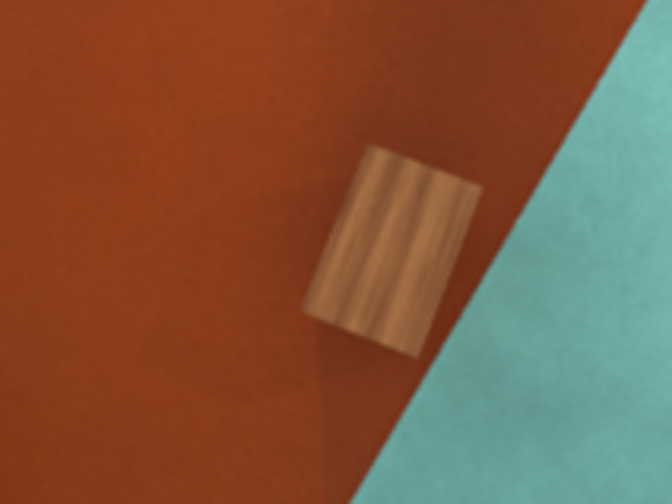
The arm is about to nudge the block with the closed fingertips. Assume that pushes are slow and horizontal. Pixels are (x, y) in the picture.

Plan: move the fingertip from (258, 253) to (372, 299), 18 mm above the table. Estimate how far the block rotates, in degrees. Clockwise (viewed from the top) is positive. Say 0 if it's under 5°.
-37
